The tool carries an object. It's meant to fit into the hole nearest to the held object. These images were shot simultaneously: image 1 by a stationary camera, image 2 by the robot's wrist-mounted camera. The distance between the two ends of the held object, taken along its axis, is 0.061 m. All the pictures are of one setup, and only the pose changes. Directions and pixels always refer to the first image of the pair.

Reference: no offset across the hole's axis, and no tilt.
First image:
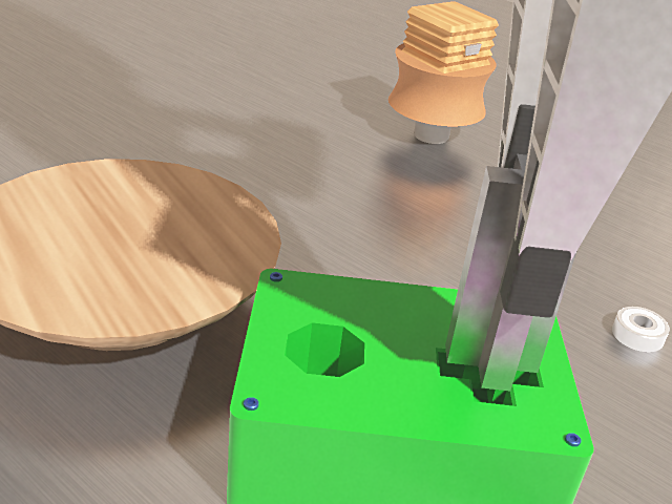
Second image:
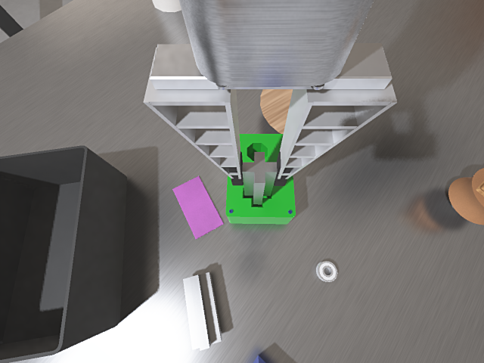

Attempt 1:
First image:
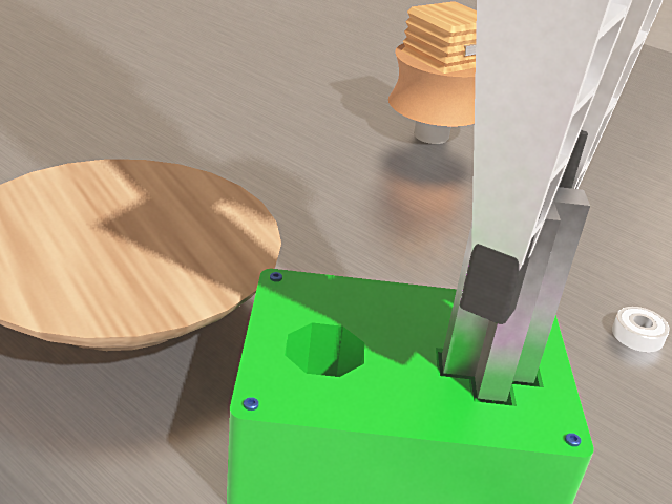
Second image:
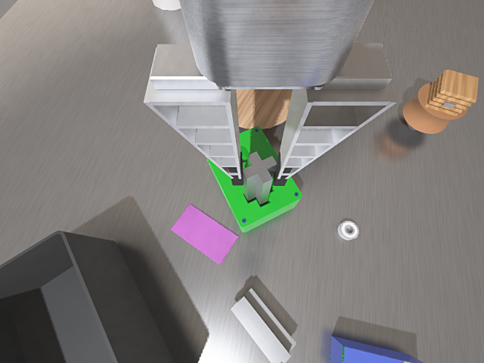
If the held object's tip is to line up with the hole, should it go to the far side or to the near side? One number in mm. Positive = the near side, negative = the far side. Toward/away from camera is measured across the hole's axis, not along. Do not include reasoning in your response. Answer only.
-1.1
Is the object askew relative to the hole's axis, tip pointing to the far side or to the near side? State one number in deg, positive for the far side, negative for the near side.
0
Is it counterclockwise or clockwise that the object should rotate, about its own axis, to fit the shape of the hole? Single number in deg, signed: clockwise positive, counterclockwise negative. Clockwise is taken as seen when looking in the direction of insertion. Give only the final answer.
0
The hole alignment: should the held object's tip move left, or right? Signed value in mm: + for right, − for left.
0.2
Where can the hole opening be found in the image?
(488, 367)
